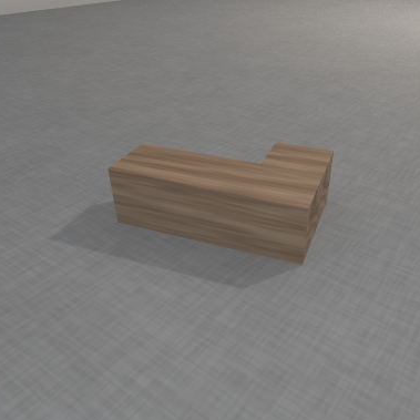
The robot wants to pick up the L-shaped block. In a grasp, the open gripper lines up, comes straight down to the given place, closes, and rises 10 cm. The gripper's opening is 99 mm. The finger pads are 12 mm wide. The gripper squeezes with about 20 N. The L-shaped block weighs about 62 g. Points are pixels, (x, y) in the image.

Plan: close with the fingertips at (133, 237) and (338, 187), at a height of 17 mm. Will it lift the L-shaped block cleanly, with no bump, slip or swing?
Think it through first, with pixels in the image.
Way in: clear.
The fingers overlap it by 12 mm from their tips.
They meet a corner or a slope.
That's too steep for friction to hold.
Answer: No
